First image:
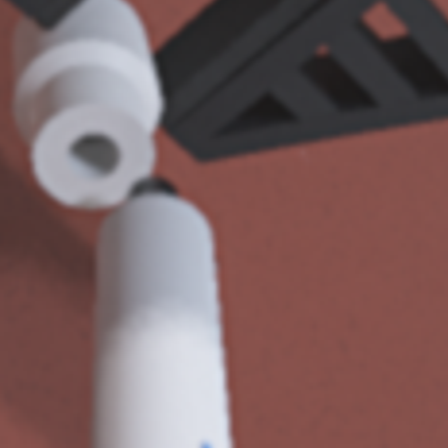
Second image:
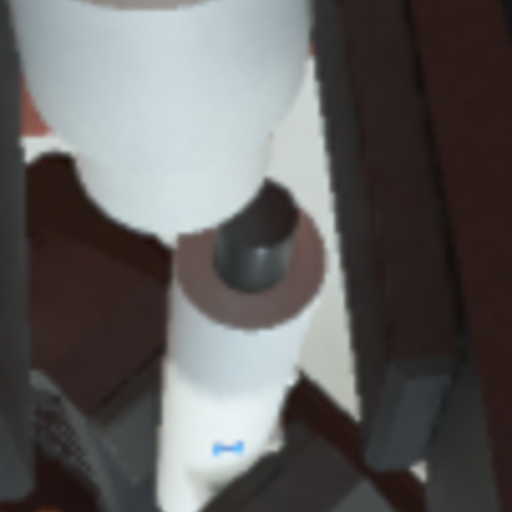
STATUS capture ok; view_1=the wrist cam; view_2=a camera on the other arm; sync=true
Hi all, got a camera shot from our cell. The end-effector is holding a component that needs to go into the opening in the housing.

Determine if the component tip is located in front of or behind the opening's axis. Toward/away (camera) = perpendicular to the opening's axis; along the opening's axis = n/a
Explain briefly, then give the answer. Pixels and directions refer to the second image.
The second image: tip at (259, 212), opening at (173, 144)
The first image: tip at (152, 197), opening at (93, 156)
Let g be the gap along the axis, d the offset away from the second image's camera, and s the offset to the right in the second image
s ≈ 4.2 mm
In the second image it looks 3.9 mm out along the axis: 0.47 g - 0.88 d + 0.05 s = 3.9
In the first image it looks 3.8 mm out along the axis: 0.48 g + 0.59 d + 0.65 s = 3.8
Solving: g = 4.5 mm, d = -1.8 mm
Answer: In front
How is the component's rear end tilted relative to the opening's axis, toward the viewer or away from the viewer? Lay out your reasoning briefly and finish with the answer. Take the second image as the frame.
Tip at (259, 212)
50 mm back along its center line: (212, 443)
If it were straight, that would be at (251, 478)
The difference has a component of 35.7 px away from the viewer
At about 11.84 px/mm, that's 35.7 / 11.84 = 3.0 mm
Its rear end leans asin(3.0 / 50) = 3° that way, so its tip points toward the viewer
Answer: Away
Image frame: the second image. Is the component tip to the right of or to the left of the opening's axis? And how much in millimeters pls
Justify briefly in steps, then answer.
Tip at (259, 212), opening at (173, 144)
Gap along the axis ≈ 4.4 mm
Pushed straight in, it lands at (260, 174)
Its miss has a component of 85.8 px to the right
Scale that way ≈ 20.3 px/mm
Offset = 85.8 / 20.3 = 4.2 mm
Answer: 4.2 mm right
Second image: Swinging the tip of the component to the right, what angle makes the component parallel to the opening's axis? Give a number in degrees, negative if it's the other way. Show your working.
Tip at (259, 212)
50 mm back along its center line: (212, 443)
If it were straight, that would be at (251, 478)
The difference has a component of 38.9 px to the left
At about 12.66 px/mm, that's 38.9 / 12.66 = 3.1 mm
Its rear end leans asin(3.1 / 50) = 4° that way, so its tip points to the right
Answer: -4
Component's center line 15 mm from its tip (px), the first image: (156, 307)
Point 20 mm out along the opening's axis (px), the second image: (185, 297)
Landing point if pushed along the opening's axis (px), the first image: (147, 170)
